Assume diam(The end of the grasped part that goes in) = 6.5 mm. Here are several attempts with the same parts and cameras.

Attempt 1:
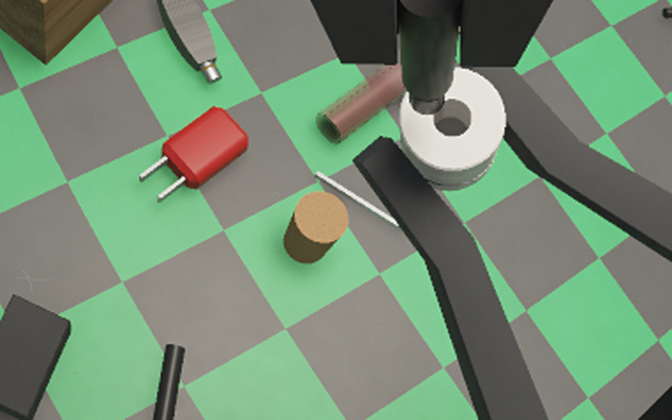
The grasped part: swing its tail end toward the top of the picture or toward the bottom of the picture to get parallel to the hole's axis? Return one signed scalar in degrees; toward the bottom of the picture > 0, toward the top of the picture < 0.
0
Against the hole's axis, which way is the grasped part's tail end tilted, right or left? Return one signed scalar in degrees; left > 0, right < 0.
0
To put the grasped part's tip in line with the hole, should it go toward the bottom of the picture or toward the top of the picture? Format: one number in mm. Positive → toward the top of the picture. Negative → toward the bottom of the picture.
-0.9
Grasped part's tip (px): (426, 97)
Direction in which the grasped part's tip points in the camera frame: [-0.02, 0.33, 0.94]
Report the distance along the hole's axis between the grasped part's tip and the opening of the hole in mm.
Unclear when looking along the axis: probably 2 to 21 mm. A side view would help.

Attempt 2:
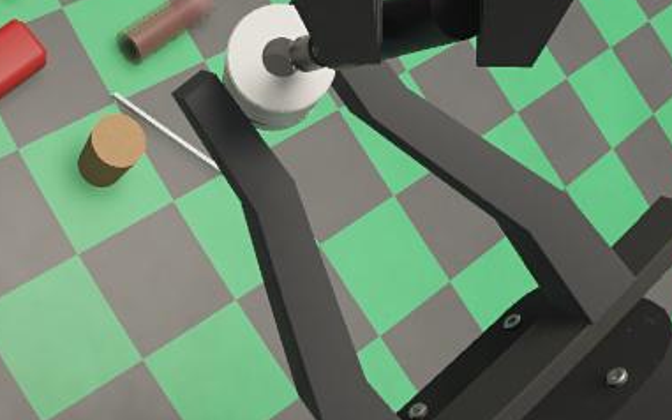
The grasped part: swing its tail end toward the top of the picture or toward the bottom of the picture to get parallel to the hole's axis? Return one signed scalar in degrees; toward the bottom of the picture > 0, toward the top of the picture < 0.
-5
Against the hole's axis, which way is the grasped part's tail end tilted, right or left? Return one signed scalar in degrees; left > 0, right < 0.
-16
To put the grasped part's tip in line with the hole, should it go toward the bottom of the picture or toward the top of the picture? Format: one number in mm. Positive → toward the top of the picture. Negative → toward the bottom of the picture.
+0.5
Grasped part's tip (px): (305, 54)
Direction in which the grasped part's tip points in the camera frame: [-0.50, 0.13, 0.86]
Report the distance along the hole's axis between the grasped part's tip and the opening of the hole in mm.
Unclear when looking along the axis: probably 0 to 16 mm. A side view would help.

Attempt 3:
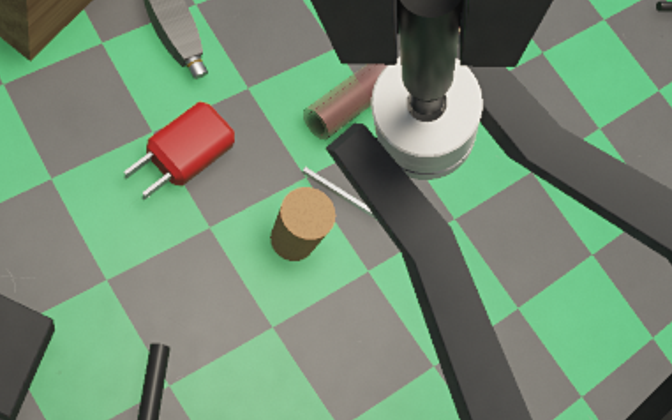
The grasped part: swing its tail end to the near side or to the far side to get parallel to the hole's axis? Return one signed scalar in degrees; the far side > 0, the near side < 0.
0
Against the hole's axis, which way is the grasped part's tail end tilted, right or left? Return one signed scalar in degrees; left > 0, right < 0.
0
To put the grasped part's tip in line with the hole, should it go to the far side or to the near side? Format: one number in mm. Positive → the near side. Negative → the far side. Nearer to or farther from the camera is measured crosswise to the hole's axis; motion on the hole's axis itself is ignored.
0.0
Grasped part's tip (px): (426, 97)
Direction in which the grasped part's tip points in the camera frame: [-0.02, 0.33, 0.94]
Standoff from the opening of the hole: 2.9 mm
